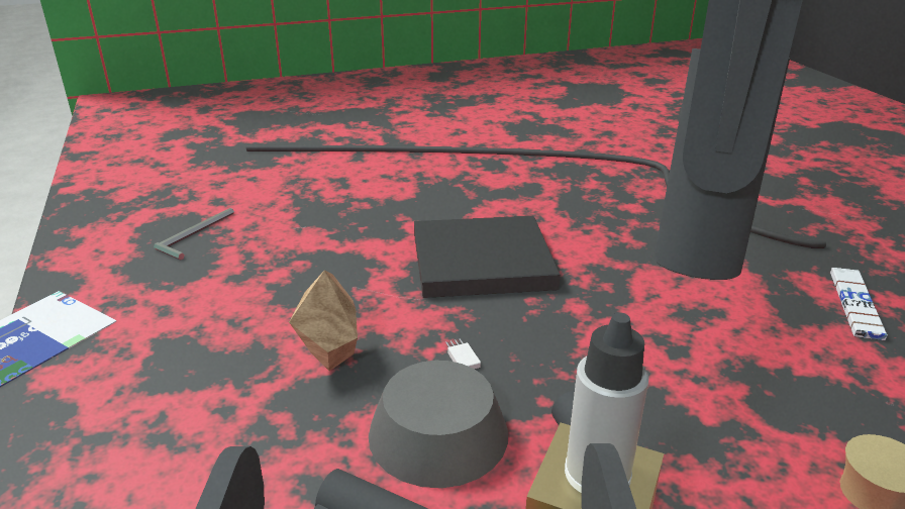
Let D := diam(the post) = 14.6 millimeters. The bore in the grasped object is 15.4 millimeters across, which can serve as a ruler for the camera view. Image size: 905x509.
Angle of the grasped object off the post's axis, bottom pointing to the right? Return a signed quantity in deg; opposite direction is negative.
-1

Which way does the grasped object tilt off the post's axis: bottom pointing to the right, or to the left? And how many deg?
1° left

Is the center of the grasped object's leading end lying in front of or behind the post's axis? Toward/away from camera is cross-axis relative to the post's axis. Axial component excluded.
In front

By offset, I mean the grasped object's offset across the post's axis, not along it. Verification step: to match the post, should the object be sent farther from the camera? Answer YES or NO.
YES

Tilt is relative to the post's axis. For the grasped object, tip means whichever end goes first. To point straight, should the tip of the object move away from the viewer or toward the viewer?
away

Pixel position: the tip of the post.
(621,317)

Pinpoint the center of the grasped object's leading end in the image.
(696,265)

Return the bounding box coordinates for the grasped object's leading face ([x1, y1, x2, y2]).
[653, 251, 740, 280]

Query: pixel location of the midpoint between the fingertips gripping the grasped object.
(715,179)

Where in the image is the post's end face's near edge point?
(620,322)

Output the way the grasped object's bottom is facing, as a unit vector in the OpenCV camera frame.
[-0.08, 0.94, 0.33]

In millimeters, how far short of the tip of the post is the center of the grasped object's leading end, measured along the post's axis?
20.4 mm

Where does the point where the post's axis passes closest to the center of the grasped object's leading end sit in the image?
(632,245)

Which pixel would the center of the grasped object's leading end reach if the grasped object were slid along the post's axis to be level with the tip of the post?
(681,339)

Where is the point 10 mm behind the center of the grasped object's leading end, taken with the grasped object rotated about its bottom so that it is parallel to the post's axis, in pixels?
(704,225)

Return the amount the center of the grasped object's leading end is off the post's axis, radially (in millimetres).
15.2
